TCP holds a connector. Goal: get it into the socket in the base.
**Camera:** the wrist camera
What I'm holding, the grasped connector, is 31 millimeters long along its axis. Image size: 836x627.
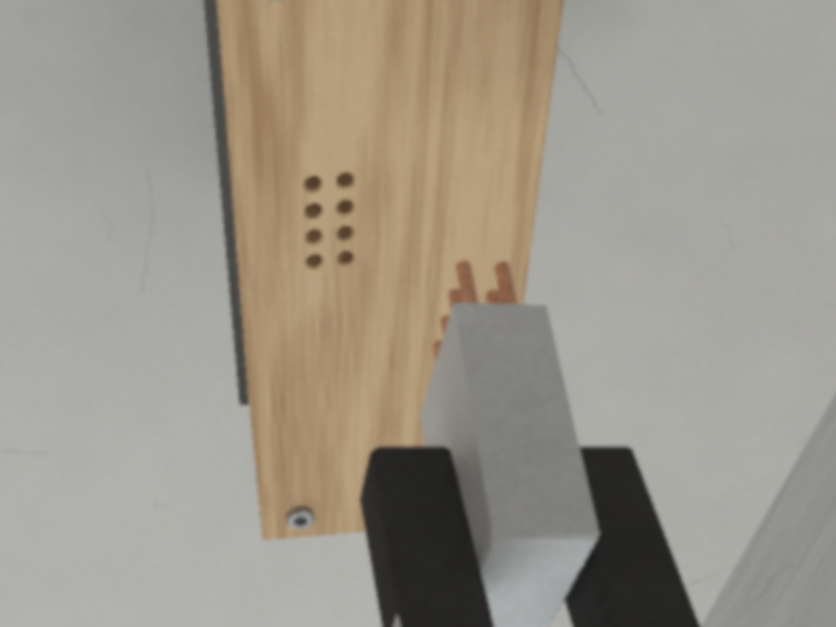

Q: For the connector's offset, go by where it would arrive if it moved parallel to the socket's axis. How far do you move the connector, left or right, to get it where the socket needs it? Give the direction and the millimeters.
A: 11.6 mm left
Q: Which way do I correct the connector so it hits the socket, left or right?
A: left
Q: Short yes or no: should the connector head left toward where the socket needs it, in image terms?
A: Yes
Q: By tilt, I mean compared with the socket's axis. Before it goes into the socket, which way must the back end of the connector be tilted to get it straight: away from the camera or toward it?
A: The back end must be tilted 5° toward the camera.
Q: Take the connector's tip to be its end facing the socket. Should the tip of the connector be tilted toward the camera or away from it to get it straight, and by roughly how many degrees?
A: Away from the camera, 5°
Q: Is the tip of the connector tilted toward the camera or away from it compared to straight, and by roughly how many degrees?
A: Toward the camera, 5°
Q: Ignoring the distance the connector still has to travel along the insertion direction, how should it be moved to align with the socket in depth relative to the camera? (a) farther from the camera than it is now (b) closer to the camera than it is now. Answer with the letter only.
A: a
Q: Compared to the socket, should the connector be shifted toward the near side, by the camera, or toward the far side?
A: Toward the far side, 3.5 mm.
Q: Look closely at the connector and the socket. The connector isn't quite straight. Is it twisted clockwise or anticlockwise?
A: clockwise
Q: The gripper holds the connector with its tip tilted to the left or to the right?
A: The tip is tilted to the right.
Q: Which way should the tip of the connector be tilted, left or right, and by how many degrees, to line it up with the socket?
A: Left, 4 degrees
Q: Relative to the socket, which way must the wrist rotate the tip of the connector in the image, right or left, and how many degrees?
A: Left, 4 degrees
